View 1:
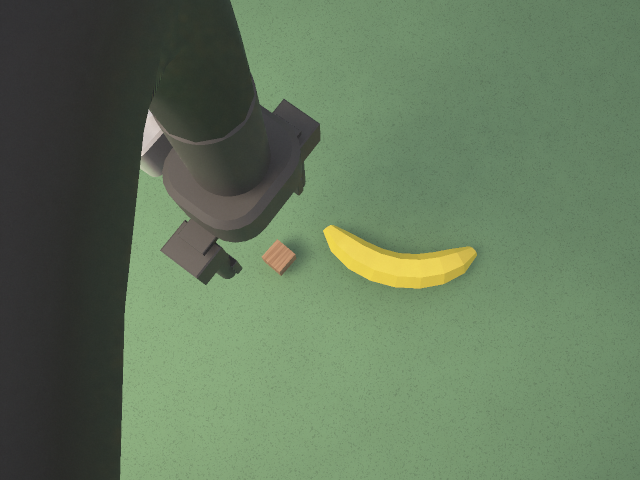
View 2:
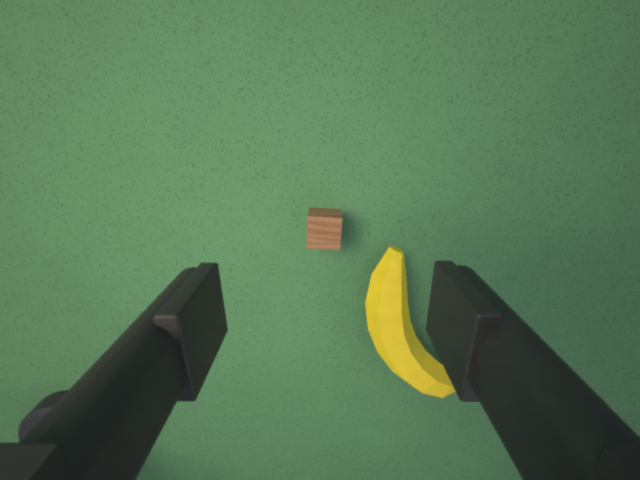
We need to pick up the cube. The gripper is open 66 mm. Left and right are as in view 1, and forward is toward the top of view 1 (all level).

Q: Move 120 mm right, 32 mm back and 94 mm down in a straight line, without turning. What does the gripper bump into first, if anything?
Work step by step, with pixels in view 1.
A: Path of the gripper's tip: [257, 221] to [406, 284]
Height above the table: 112 mm to 18 mm
After 145 mm, a finger hits the banana at [432, 258].
Answer: The banana
